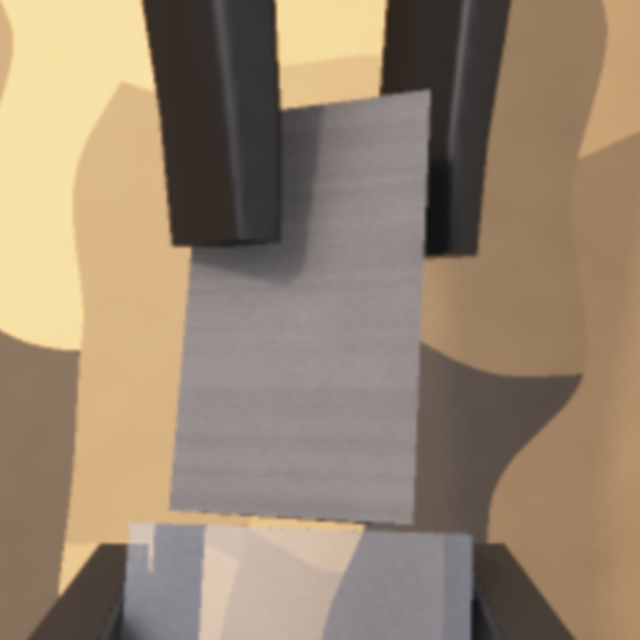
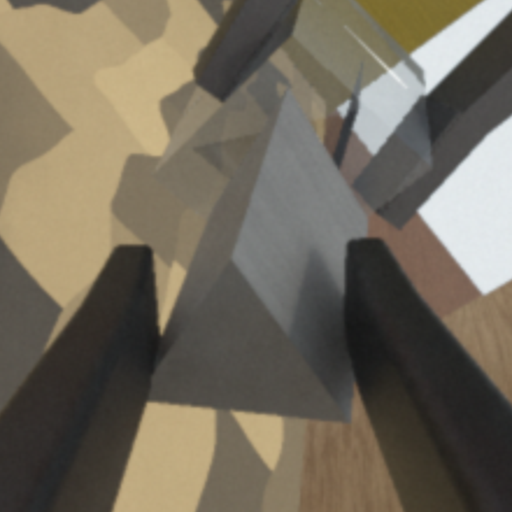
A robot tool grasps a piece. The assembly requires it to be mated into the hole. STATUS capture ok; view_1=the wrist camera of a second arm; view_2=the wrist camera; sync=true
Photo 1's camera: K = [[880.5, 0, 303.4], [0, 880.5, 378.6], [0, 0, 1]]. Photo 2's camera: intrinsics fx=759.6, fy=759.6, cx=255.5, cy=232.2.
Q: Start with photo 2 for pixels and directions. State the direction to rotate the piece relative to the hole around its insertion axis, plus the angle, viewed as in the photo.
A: clockwise, 44°
